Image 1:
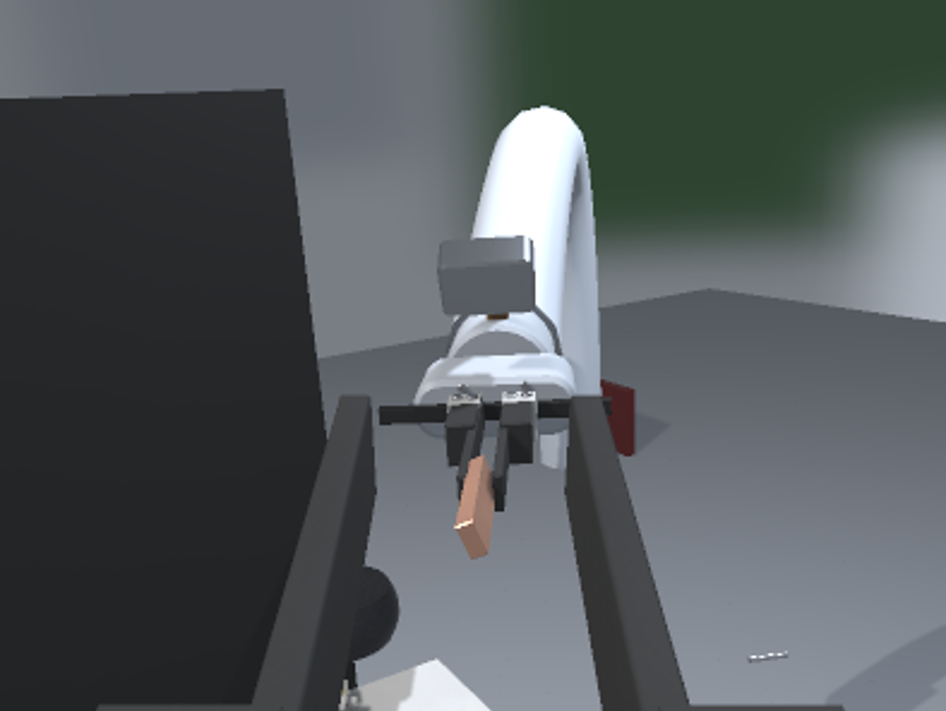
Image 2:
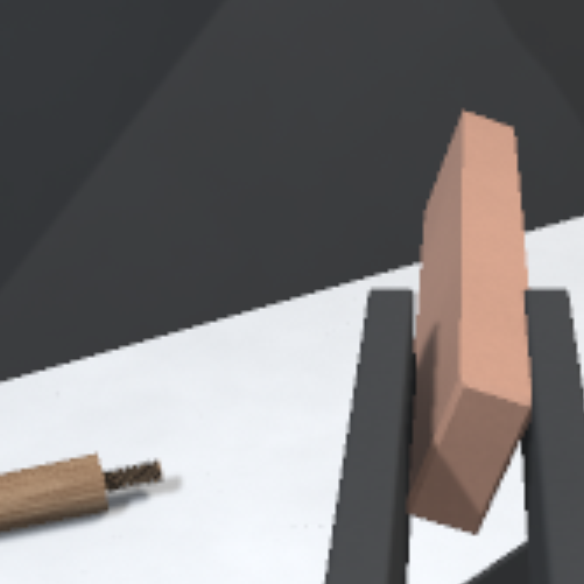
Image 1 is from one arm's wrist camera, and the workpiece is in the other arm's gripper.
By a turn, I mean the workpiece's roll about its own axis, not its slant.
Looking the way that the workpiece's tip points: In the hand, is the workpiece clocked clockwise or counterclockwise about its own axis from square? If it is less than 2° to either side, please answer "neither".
Clockwise

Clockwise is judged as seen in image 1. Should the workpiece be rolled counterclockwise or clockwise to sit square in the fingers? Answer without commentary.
Clockwise

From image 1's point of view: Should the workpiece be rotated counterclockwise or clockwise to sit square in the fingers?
Clockwise

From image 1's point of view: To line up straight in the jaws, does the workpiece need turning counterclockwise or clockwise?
Clockwise
